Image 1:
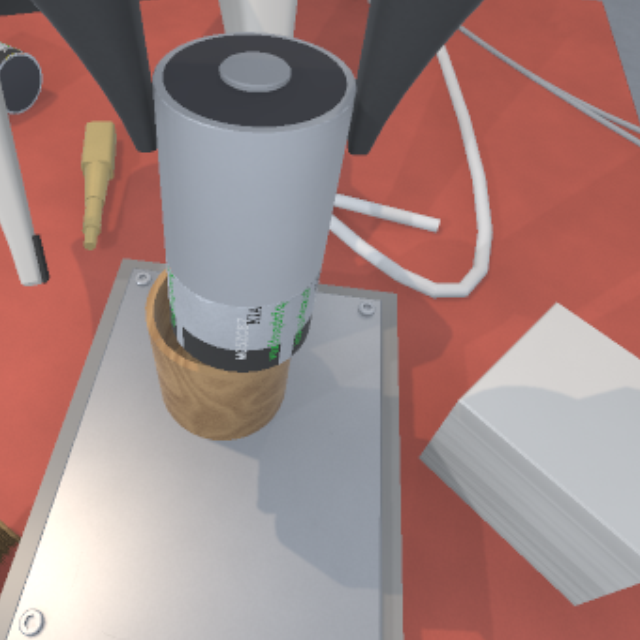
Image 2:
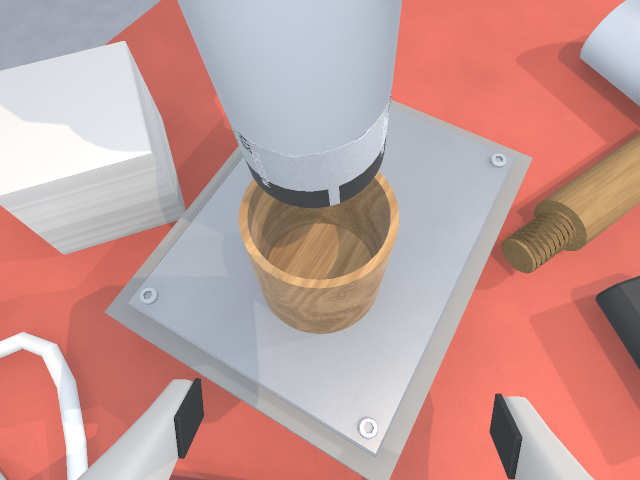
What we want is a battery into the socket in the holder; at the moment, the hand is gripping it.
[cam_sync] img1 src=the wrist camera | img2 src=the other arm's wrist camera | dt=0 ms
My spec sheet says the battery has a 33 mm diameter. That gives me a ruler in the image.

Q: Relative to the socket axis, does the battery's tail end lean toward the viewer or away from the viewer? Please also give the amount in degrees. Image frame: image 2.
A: 5° toward

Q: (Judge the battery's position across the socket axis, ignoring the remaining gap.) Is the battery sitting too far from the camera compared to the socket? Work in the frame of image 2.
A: Yes

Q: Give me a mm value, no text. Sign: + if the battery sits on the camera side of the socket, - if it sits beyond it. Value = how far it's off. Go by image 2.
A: -11

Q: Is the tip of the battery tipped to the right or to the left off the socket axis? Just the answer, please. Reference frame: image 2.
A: right
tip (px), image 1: (240, 314)
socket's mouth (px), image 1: (221, 306)
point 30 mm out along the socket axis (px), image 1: (219, 230)
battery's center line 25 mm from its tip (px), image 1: (245, 237)
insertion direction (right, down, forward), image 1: [0.00, 0.63, 0.78]
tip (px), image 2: (314, 146)
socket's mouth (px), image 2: (318, 212)
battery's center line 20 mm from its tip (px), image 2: (306, 89)
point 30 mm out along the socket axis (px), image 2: (317, 134)
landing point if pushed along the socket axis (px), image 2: (315, 174)
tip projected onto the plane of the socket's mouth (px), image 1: (240, 340)

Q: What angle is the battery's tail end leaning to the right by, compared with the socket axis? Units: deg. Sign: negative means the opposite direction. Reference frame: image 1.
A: 2
